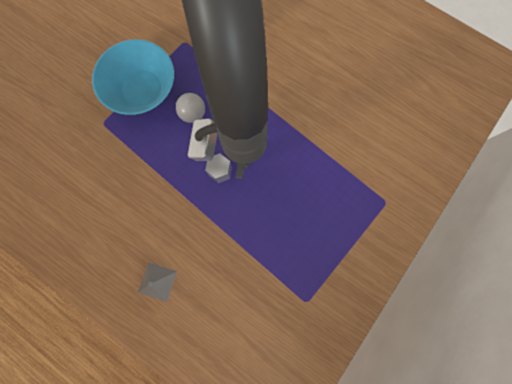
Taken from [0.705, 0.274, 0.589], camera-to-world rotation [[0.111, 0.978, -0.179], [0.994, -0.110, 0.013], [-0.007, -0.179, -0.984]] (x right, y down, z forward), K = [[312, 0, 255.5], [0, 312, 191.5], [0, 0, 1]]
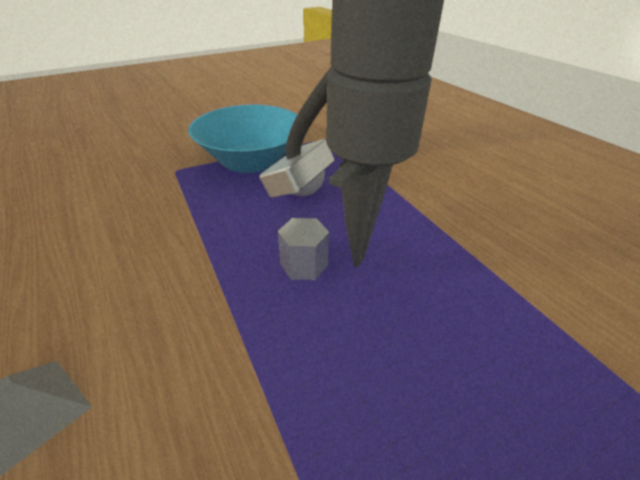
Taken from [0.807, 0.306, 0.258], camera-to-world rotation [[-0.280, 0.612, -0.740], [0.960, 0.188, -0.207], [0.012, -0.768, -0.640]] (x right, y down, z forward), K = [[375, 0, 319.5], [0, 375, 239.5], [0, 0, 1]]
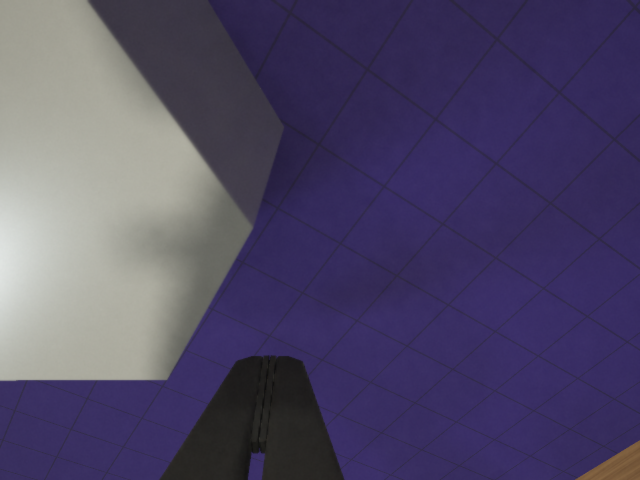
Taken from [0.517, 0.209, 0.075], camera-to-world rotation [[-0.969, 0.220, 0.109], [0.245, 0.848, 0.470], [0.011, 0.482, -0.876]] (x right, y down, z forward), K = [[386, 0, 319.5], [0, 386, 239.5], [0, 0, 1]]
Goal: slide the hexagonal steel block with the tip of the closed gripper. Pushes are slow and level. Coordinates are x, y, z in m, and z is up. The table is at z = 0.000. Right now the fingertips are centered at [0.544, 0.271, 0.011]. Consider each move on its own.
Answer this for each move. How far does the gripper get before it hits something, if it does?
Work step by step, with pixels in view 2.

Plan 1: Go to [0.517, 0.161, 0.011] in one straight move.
Path of the gripper's tip: [358, 263] to [263, 226]
Height above the table: 0.011 m to 0.011 m
After 0.025 m, a finger hits the hexagonal steel block at [325, 235].
Answer: About 0.025 m

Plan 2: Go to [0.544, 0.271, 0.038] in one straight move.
Path of the gripper's tip: [358, 263] to [361, 241]
Height above the table: 0.011 m to 0.038 m
Nothing is in the way.
Answer: All the way
